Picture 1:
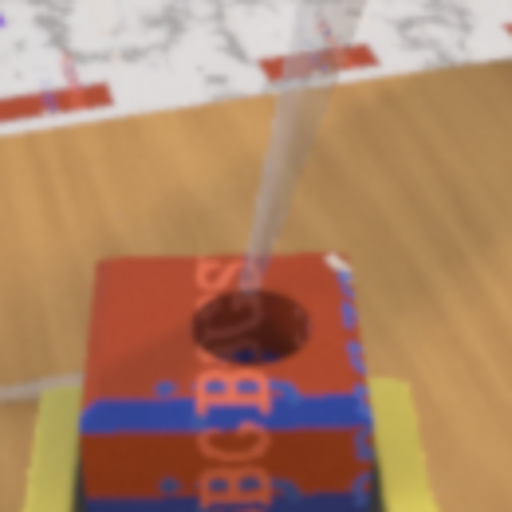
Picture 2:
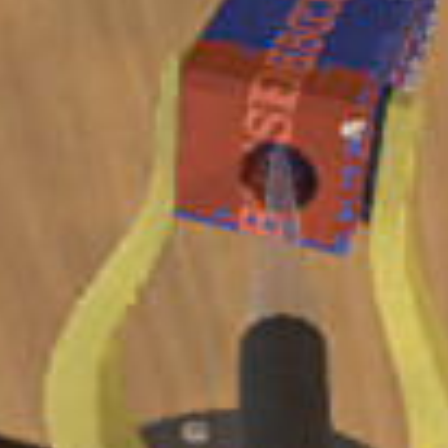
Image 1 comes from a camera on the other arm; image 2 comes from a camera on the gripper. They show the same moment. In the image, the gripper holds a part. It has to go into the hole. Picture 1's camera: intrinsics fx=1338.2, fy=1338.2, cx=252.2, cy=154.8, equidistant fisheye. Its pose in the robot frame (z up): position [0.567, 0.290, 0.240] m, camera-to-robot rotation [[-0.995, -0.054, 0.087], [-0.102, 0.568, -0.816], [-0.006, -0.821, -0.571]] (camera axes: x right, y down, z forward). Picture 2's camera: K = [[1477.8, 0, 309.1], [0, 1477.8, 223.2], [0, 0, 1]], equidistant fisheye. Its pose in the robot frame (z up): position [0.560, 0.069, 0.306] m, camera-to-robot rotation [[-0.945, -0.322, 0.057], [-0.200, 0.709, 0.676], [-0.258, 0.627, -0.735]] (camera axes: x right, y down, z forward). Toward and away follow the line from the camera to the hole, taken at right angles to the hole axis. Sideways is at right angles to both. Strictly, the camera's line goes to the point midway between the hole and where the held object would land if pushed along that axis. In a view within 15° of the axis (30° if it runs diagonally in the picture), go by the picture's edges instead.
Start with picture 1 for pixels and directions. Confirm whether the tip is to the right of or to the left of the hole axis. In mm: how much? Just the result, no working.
0.3 mm left
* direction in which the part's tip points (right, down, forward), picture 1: [-0.25, 0.90, 0.36]
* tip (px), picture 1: (248, 290)
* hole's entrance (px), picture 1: (251, 326)
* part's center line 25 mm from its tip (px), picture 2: (281, 245)
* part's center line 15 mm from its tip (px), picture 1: (289, 147)
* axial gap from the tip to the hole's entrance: 0.4 mm
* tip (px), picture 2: (279, 148)
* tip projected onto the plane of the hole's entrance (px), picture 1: (248, 293)
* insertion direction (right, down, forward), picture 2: [0.25, -0.58, 0.77]
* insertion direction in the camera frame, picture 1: [0.01, 0.85, 0.52]
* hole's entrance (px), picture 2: (278, 177)
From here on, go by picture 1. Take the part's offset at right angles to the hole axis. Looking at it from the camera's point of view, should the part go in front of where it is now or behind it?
front
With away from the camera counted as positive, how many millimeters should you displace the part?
-4.9 mm
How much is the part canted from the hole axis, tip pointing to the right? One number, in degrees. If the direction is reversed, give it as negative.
-15
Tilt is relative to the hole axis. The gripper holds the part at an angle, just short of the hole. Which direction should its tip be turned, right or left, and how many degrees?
Right, 15 degrees
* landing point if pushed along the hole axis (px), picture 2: (280, 146)
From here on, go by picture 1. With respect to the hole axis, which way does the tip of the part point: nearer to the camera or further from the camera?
nearer
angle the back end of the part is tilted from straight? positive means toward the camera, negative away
-9°
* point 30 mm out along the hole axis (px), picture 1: (248, 30)
